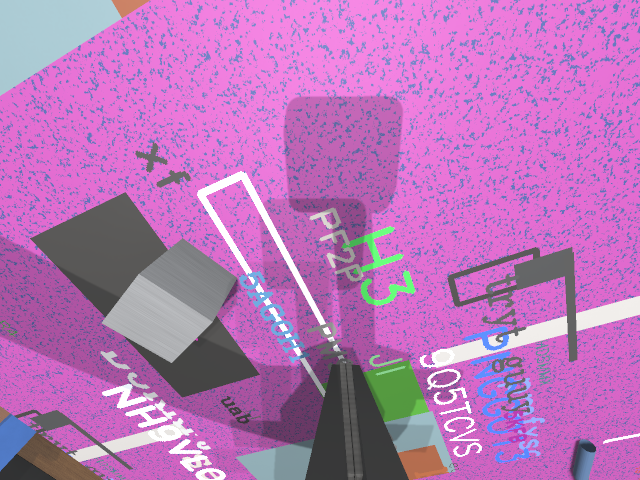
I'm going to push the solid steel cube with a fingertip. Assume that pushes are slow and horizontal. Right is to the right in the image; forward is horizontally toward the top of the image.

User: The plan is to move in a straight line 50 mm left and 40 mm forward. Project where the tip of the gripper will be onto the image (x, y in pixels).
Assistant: (207, 294)

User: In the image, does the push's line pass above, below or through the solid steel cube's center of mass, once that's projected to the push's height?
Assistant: Above it

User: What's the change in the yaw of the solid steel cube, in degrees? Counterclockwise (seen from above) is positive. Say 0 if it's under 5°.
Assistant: 34
